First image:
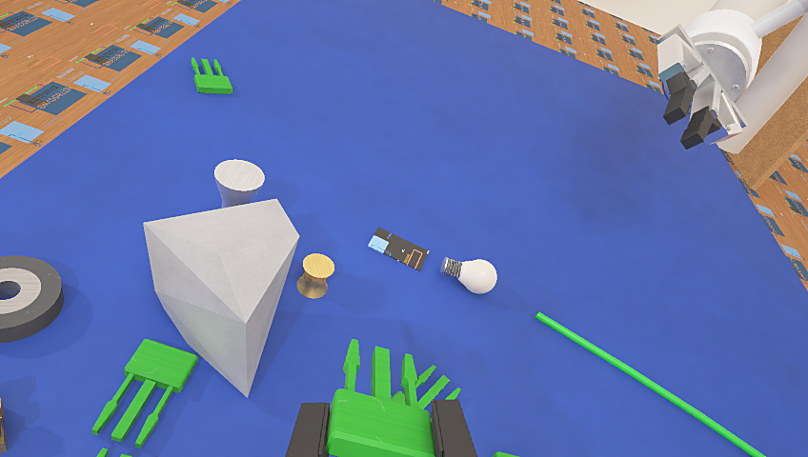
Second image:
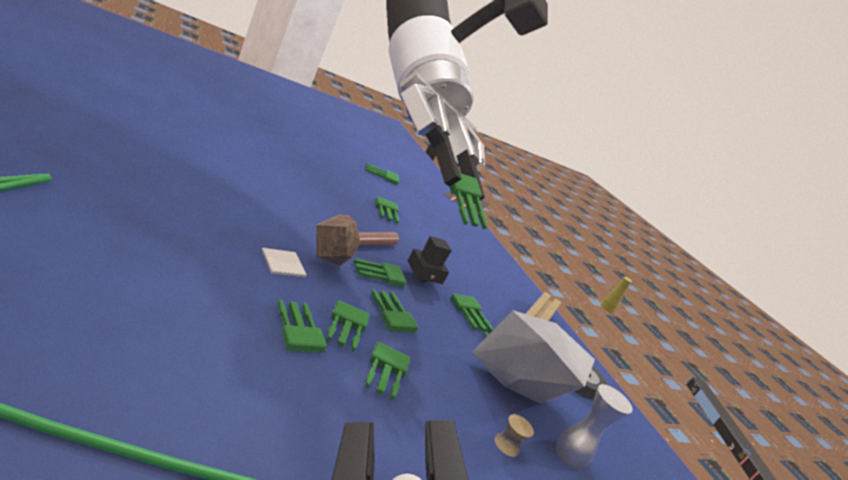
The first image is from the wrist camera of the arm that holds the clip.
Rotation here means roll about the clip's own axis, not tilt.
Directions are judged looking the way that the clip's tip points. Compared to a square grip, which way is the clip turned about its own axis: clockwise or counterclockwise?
Clockwise
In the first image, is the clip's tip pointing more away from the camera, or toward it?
Away
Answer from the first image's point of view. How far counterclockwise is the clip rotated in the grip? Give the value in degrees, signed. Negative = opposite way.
-18
